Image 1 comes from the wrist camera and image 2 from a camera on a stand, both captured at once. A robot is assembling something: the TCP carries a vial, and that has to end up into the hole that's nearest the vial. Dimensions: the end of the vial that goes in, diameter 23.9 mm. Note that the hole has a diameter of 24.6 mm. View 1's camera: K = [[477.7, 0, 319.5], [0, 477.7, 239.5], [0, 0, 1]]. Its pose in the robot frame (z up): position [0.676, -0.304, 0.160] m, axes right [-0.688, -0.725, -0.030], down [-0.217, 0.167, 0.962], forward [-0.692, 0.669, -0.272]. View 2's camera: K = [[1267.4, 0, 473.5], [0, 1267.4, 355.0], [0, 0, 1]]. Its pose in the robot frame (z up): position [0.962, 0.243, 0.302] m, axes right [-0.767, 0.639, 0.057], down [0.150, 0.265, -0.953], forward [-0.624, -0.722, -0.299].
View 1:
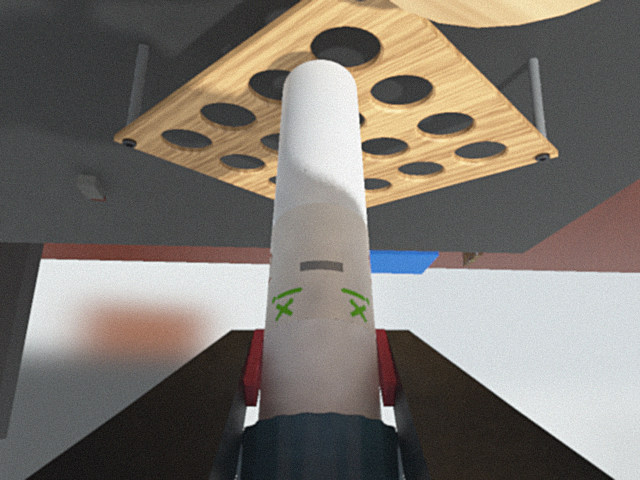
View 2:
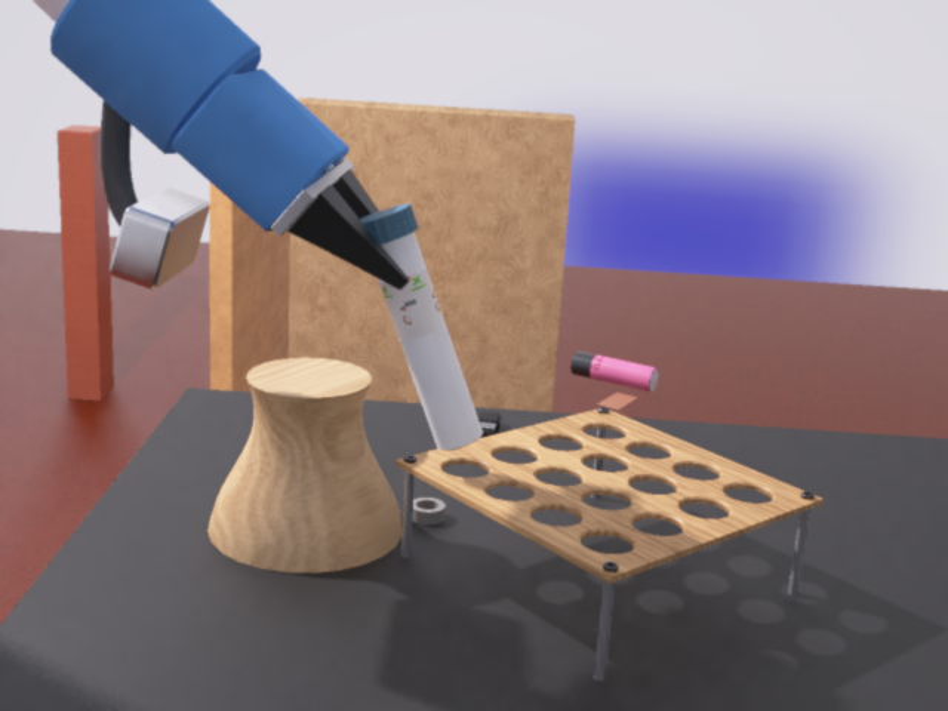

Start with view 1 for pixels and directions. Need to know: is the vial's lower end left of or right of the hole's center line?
left
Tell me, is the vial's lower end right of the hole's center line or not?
no
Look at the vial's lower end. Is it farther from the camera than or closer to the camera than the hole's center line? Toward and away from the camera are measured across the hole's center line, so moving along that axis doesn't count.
closer
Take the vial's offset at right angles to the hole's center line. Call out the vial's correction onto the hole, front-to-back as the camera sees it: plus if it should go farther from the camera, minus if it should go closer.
+3.2 mm
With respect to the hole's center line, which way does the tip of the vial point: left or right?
left
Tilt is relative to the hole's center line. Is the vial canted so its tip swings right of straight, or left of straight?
Left
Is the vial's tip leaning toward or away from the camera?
It's leaning away from the camera.
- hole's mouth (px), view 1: (345, 53)
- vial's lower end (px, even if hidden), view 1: (320, 91)
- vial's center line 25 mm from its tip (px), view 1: (320, 142)
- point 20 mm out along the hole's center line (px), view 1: (344, 104)
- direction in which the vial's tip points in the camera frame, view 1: [0.00, -0.79, 0.61]
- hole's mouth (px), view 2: (466, 467)
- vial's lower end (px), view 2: (460, 441)
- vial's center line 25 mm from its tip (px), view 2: (444, 395)
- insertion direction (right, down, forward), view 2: [-0.06, 0.95, 0.30]
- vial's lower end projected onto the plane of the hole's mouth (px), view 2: (458, 473)
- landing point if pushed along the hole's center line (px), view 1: (321, 46)
